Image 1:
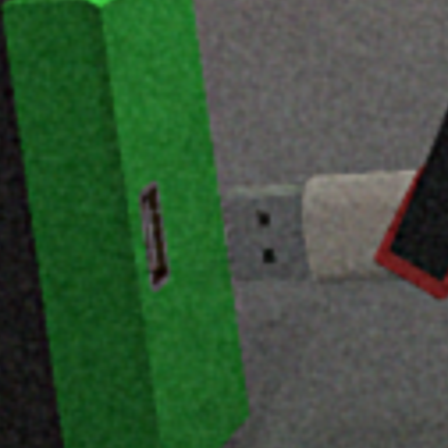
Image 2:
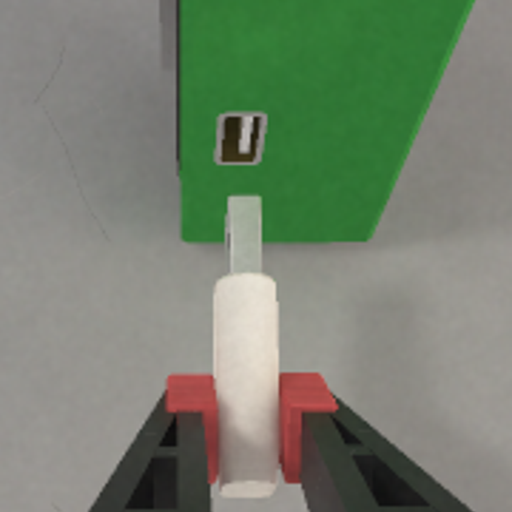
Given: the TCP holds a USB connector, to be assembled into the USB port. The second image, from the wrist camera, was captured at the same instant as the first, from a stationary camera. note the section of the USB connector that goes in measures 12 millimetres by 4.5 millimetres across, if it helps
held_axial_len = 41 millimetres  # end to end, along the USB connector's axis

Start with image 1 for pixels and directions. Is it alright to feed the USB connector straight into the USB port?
Yes. It's lined up and straight, so guide it straight in.
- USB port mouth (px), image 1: (154,236)
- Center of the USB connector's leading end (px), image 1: (233,234)
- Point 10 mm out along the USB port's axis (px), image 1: (220,232)
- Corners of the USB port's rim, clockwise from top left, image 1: (141,197), (155,186), (167,274), (153,286)
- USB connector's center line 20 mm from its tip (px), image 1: (369,227)
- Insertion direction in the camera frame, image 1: [-0.96, 0.11, 0.27]
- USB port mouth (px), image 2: (240,139)
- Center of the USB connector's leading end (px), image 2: (242,214)
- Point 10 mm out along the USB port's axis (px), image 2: (241,201)
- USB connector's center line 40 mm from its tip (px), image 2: (247,486)
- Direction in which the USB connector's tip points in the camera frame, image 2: [0.00, -0.97, 0.25]
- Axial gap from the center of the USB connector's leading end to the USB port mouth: 12 mm
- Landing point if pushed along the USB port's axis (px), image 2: (240,141)
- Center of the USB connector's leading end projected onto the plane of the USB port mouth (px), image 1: (154,238)
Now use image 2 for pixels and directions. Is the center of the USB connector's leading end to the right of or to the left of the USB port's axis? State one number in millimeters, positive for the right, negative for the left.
0
